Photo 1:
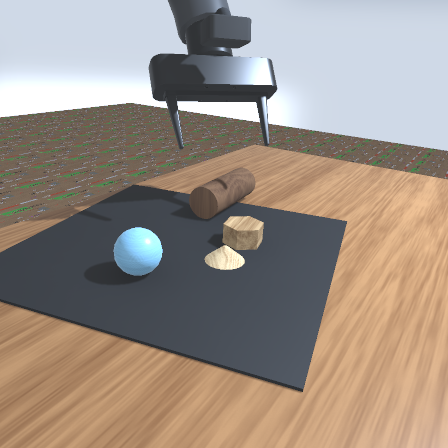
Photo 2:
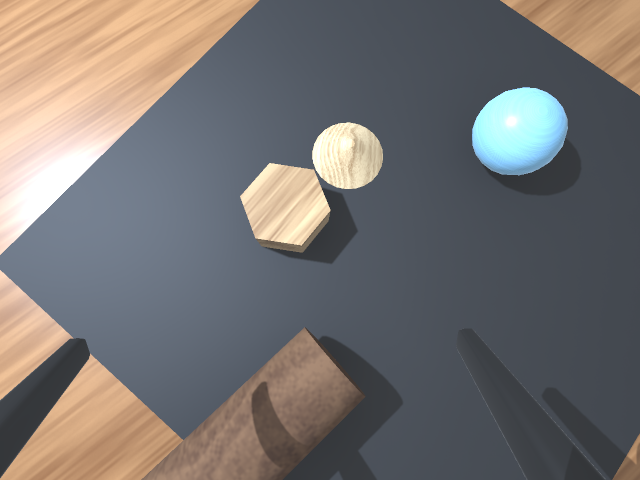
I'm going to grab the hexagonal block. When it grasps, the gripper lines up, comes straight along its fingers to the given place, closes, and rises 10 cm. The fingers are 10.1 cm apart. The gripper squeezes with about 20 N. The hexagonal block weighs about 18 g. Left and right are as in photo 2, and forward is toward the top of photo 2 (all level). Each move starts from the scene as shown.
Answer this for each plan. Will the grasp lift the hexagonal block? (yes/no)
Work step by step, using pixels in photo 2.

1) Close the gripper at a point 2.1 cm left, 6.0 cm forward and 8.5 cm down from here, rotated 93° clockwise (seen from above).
Open fingertips: [247, 308] and [259, 123]
Their height above the table: 0.8 cm
Way in: clear.
The fingers overlap it by 1.3 cm from their tips.
They meet a corner or a slope.
That's too steep for friction to hold.
Answer: no

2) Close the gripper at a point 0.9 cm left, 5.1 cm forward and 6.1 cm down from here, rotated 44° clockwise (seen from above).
Open fingertips: [194, 147] and [352, 291]
Their height above the table: 3.1 cm
Way in: clear.
Between the pads: nothing. They close 0.8 cm short of it.
Answer: no

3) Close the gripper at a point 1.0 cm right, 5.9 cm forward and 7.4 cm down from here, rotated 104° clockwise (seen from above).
Open fingertips: [287, 309] and [332, 119]
Their height above the table: 1.8 cm
Way in: clear.
The fingers overlap it by 0.8 cm from their tips.
Width at the pads: 3.8 cm
Once gripped, the pads press on it head-on.
Weight: about 18 g
Center of mass: [286, 209]
The pads can hold that.
Answer: yes
